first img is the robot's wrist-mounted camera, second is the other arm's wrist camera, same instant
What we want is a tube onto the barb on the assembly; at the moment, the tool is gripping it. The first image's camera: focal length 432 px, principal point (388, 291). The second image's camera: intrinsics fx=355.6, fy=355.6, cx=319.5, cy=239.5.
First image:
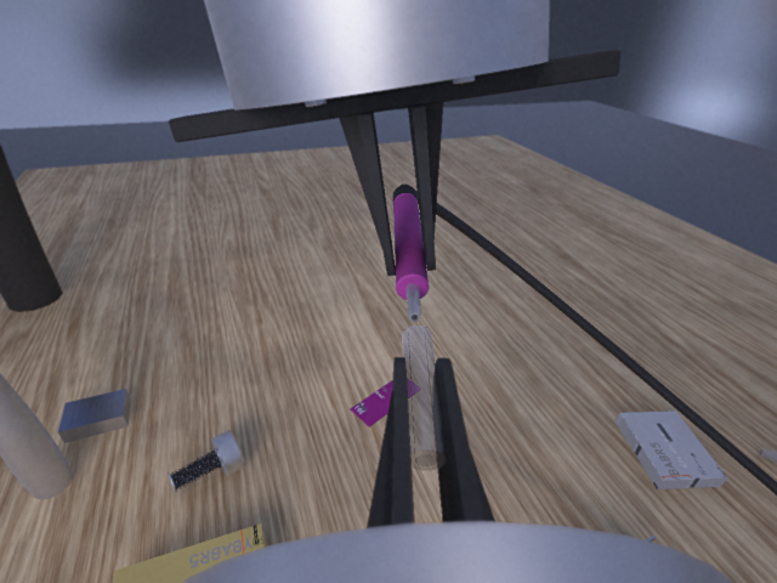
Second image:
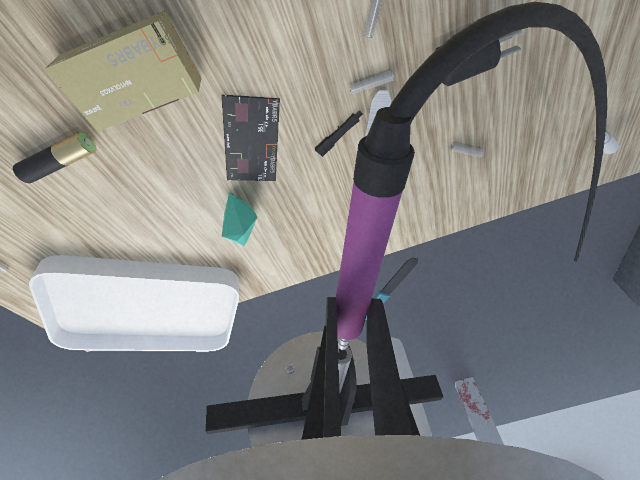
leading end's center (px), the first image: (416, 335)
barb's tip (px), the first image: (414, 317)
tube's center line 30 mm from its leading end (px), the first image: (424, 434)
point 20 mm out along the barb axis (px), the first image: (419, 370)
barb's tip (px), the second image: (342, 345)
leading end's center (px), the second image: (341, 353)
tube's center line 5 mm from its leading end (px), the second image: (339, 359)
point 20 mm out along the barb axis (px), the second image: (337, 368)
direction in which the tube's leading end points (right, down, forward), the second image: [0.06, -0.65, -0.76]
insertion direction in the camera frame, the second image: [0.05, -0.68, -0.74]
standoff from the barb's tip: 7 mm
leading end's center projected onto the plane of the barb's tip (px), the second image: (343, 344)
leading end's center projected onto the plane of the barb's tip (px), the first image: (415, 317)

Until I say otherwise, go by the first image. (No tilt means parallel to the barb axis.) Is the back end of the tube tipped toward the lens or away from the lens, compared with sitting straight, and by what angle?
Away from the lens, 1.7°

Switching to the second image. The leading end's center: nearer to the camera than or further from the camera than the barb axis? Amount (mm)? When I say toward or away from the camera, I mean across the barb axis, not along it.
0 mm
